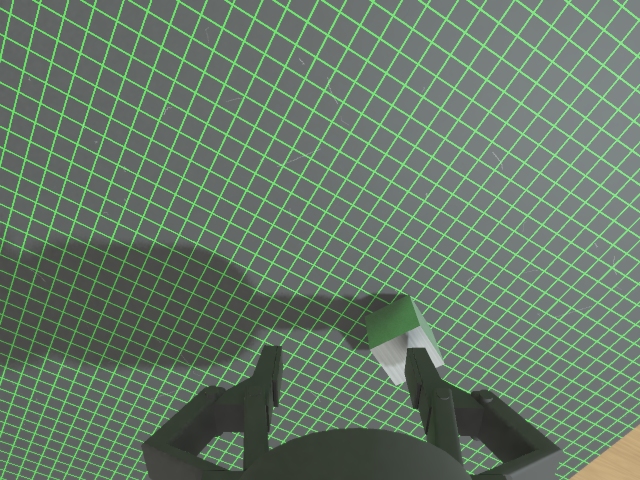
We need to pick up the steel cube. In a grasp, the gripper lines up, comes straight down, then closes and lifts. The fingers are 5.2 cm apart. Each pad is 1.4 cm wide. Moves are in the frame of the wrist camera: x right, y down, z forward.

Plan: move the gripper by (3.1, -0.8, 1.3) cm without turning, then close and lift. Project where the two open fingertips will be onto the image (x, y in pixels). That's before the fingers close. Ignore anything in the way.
(353, 331) and (467, 333)

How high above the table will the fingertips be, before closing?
1.6 cm

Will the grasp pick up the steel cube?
Yes

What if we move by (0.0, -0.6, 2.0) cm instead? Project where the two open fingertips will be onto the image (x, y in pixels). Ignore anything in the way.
(286, 332) and (396, 333)

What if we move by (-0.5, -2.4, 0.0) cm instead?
(271, 301) and (394, 303)
